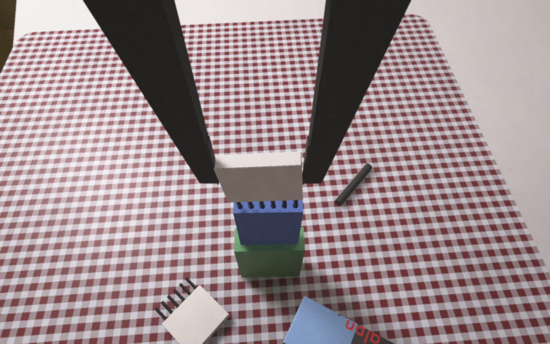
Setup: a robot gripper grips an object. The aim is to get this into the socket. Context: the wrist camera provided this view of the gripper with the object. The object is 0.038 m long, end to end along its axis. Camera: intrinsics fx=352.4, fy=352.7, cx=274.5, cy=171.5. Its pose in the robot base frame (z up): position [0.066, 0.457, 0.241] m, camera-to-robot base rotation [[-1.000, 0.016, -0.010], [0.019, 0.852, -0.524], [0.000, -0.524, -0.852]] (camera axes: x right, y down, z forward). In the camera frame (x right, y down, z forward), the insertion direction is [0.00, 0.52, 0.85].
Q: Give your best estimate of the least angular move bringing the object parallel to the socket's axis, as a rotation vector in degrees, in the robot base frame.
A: [0, -5, 0]

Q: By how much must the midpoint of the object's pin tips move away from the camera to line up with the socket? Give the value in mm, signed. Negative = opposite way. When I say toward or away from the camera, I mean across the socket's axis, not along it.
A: 1

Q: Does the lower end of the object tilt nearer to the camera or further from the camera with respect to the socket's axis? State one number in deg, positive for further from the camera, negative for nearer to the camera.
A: 0

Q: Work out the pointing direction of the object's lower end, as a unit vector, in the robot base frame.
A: [-0.08, -0.01, -1.00]

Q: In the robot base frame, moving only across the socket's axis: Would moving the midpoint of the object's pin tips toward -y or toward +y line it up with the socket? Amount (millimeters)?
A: 1 mm -y

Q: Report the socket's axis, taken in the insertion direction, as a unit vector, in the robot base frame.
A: [0.00, 0.00, -1.00]

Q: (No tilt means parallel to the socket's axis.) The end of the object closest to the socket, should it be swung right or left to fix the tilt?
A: It should be swung left.

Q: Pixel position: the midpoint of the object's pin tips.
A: [268, 206]

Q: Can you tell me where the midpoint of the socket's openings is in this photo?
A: [268, 206]

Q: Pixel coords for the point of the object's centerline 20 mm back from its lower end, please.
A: [263, 184]

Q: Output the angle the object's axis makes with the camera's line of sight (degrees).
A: 26

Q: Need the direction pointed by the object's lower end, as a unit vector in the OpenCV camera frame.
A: [0.08, 0.52, 0.85]

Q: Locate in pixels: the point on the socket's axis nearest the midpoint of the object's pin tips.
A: [268, 203]

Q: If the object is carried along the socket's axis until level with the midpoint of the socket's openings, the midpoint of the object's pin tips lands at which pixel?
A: [268, 208]

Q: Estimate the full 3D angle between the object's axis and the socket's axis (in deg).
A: 5
